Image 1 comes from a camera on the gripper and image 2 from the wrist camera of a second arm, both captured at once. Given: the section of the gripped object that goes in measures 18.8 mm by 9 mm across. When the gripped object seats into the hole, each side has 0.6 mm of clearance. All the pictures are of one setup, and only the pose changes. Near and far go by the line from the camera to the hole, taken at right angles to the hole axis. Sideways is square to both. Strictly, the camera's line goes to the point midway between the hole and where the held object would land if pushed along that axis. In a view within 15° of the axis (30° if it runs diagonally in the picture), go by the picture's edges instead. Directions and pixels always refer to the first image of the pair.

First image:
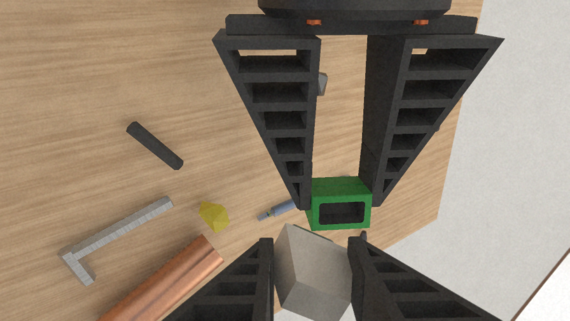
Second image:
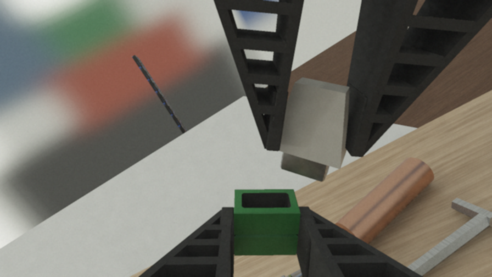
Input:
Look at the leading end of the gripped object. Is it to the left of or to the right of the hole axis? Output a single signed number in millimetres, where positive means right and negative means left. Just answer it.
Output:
-17.2
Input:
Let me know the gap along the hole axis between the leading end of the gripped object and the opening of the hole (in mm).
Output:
10.3 mm

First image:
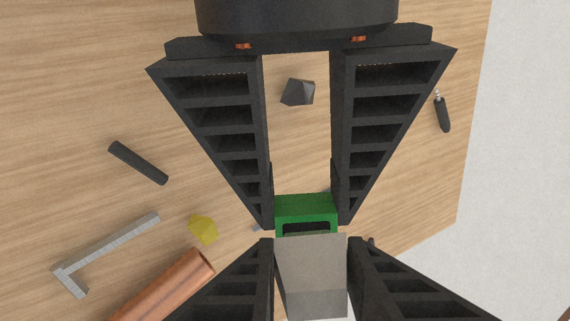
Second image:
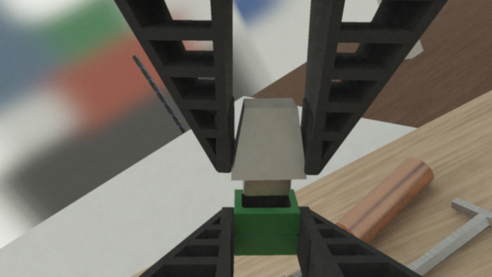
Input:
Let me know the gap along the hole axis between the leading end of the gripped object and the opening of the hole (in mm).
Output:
5.0 mm

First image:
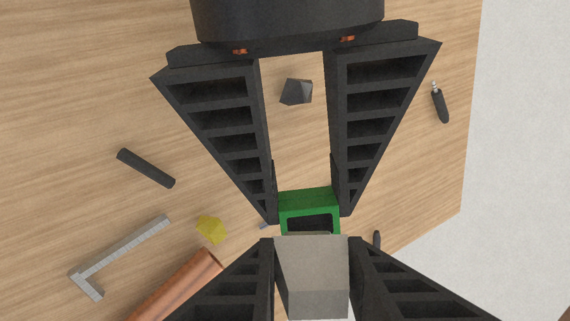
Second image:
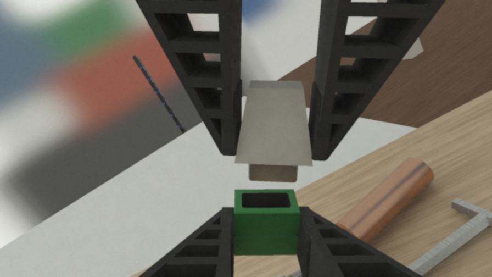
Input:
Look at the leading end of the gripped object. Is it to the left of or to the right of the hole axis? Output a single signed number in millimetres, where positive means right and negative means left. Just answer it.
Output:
-2.3
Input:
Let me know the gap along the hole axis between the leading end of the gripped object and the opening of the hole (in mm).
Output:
11.8 mm

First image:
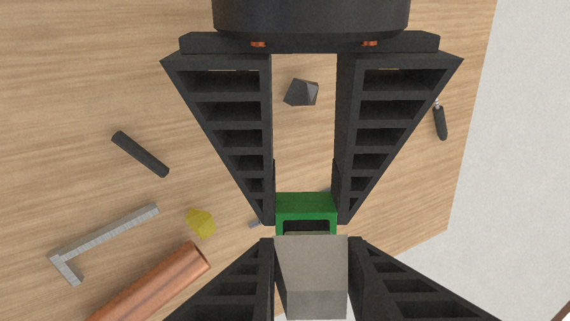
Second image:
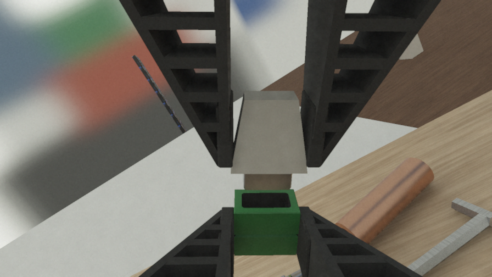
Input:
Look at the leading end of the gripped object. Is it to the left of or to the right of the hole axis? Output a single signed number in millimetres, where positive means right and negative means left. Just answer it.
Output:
0.0
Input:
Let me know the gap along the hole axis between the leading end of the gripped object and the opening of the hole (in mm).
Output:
8.0 mm

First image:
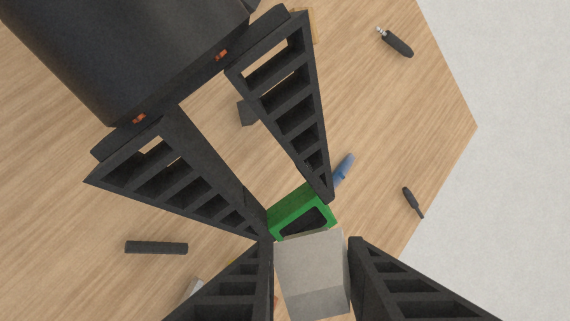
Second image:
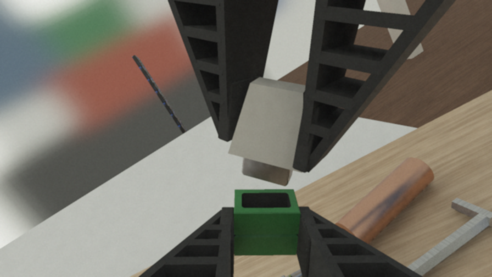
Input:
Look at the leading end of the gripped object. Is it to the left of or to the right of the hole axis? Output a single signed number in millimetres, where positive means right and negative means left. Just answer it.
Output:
0.1
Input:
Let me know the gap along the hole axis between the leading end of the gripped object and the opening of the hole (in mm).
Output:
11.8 mm

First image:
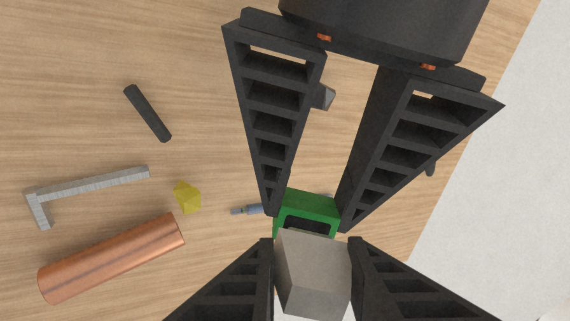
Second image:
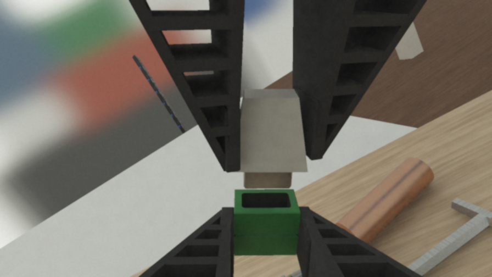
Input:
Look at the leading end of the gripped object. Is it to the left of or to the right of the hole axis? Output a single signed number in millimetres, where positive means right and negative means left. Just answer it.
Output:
0.0
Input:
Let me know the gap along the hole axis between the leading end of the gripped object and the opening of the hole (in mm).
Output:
8.7 mm
